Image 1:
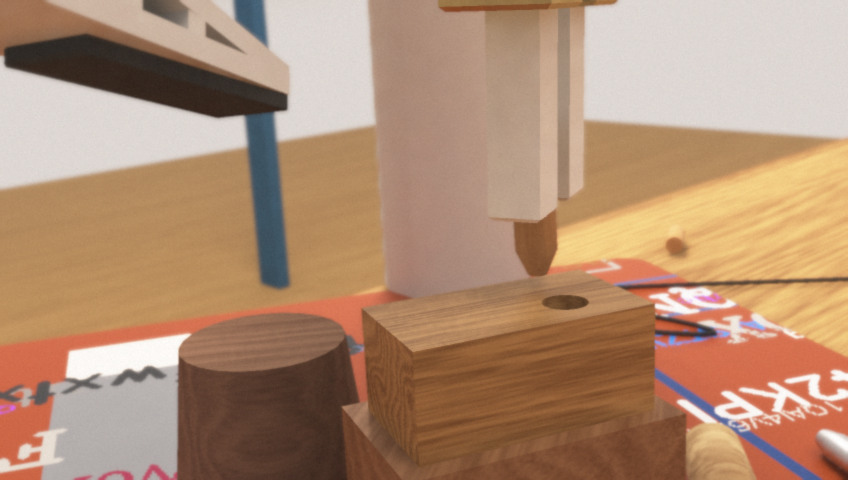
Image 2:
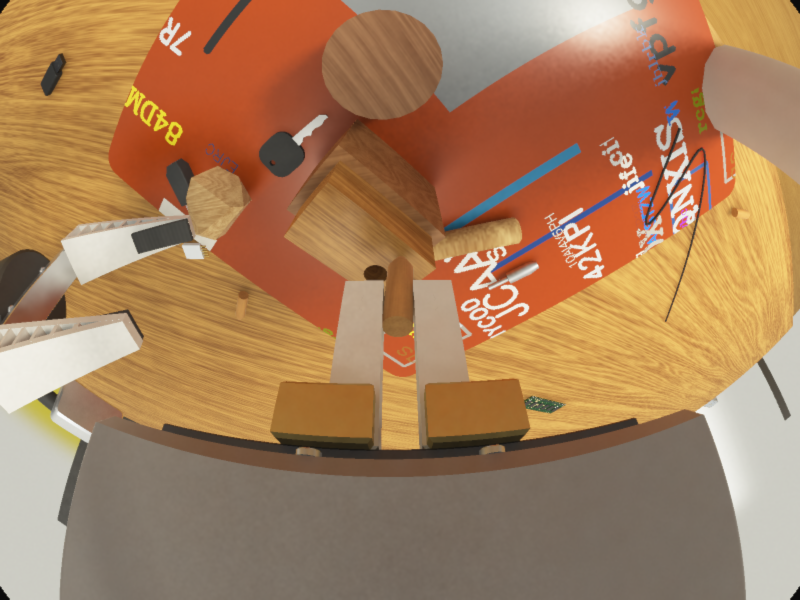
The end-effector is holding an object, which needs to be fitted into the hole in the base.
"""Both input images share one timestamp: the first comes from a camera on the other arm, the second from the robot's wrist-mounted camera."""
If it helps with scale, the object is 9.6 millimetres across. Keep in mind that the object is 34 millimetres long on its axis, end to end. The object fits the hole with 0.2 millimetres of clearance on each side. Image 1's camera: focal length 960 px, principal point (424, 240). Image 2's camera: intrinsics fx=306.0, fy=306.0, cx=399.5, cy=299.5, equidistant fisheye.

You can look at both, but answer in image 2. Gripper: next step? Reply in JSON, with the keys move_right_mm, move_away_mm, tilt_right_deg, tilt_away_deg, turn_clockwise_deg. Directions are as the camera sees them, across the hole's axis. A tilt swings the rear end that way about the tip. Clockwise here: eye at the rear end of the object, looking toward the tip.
{"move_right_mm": -9.8, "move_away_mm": 9.9, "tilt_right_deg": 2, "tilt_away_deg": 1, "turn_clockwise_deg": 0}
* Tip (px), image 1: (537, 273)
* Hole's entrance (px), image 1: (565, 302)
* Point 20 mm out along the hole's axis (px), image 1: (563, 210)
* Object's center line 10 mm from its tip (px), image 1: (535, 230)
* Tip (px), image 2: (400, 260)
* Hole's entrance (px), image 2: (375, 274)
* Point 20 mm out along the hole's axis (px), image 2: (372, 309)
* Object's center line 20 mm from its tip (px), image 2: (399, 295)
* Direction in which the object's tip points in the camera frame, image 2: [0.03, -0.68, 0.73]
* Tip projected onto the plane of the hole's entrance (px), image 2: (401, 256)
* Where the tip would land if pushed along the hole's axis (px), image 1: (537, 284)
